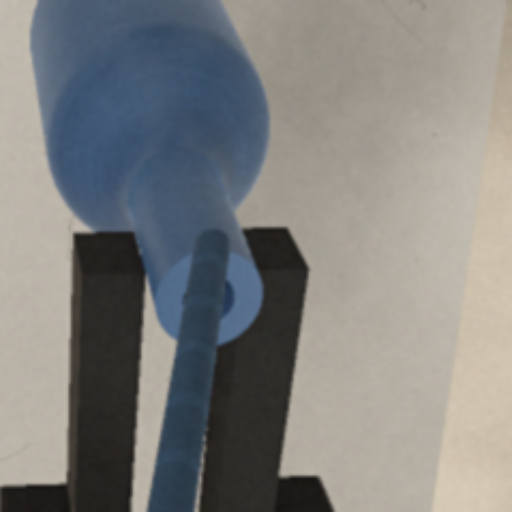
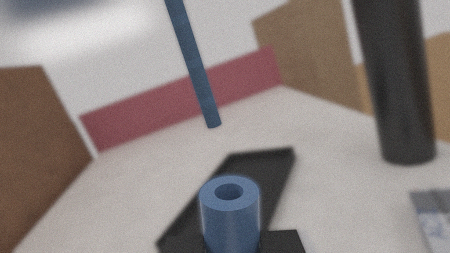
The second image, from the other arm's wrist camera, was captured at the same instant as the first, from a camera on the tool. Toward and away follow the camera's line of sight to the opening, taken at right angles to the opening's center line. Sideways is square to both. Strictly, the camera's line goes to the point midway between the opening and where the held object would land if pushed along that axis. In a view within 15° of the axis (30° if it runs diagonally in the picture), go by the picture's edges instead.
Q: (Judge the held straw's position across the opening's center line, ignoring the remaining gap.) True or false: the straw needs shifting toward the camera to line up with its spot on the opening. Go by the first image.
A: False

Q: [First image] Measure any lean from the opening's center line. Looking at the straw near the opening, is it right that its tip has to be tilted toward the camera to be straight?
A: Yes

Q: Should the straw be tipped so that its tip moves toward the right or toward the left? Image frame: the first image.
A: Its tip should move toward the left.

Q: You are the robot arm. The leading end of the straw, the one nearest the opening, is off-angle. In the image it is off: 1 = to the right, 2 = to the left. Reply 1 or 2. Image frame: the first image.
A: 1

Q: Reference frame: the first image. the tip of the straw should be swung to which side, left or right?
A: left
